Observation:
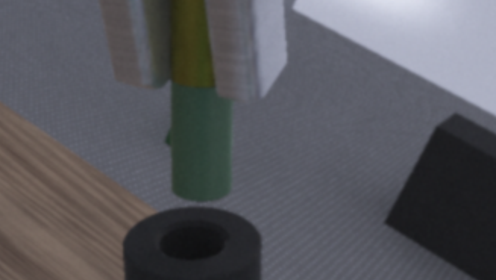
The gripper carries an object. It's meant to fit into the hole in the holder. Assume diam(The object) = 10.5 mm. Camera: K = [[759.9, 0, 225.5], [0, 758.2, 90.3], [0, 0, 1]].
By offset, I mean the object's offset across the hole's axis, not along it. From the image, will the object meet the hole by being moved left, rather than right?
Yes

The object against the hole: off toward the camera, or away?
away

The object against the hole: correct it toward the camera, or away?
toward the camera

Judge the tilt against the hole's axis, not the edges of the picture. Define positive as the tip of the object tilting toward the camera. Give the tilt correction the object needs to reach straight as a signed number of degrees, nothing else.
-2

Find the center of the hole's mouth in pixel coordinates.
x=192, y=239

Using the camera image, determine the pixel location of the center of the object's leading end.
x=201, y=189

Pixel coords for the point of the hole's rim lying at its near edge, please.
x=192, y=257

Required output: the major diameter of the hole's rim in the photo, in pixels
67 px

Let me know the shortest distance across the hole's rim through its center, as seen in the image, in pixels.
35 px

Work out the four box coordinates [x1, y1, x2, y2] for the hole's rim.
[159, 222, 225, 257]

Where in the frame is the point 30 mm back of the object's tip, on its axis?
x=202, y=21

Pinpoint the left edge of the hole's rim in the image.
x=158, y=240

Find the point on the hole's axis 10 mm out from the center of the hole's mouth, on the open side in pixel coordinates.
x=191, y=187

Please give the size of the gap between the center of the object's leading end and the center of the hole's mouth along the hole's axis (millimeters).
7.6 mm

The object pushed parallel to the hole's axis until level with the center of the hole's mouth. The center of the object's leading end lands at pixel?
x=202, y=228

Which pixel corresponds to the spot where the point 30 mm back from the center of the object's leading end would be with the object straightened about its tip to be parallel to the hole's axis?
x=198, y=22

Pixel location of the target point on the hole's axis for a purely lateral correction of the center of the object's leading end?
x=191, y=200

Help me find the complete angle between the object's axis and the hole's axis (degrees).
2°
